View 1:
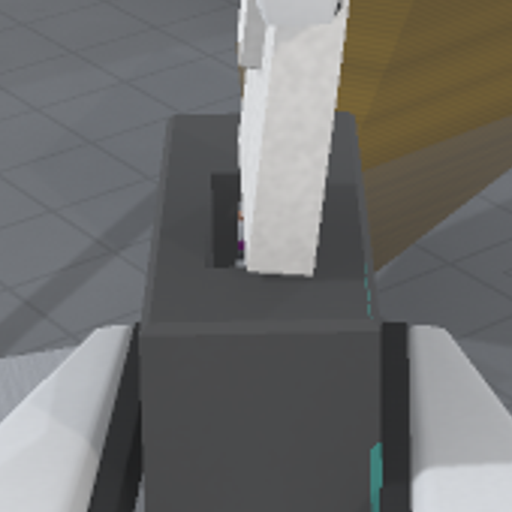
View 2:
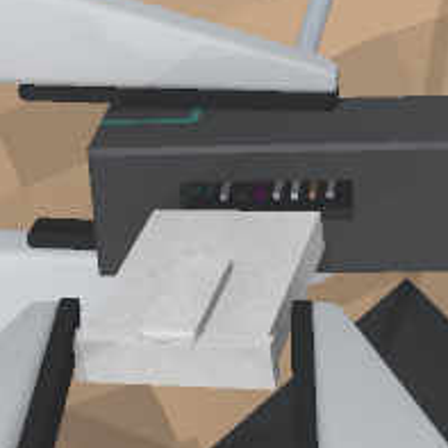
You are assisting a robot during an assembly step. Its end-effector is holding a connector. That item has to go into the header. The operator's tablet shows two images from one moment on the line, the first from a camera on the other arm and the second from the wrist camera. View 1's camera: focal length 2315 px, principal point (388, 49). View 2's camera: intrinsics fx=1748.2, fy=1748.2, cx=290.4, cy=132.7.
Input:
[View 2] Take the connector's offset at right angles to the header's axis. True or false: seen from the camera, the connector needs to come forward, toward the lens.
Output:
True
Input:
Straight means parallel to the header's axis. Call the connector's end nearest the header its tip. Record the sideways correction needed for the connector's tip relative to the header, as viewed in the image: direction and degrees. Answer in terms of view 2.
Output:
Left, 7°
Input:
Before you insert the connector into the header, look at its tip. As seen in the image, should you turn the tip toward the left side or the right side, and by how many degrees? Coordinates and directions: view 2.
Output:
The left side, 7 degrees
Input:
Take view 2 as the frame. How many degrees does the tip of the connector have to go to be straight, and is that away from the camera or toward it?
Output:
9°, away from the camera
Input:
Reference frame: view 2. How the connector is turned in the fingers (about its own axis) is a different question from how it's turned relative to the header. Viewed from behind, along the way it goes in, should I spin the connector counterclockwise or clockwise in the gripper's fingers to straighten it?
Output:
clockwise
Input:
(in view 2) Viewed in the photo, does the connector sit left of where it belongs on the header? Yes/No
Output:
Yes
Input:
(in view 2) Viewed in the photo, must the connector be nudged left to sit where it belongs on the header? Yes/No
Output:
No
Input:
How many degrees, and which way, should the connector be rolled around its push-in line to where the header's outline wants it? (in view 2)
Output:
3° clockwise.
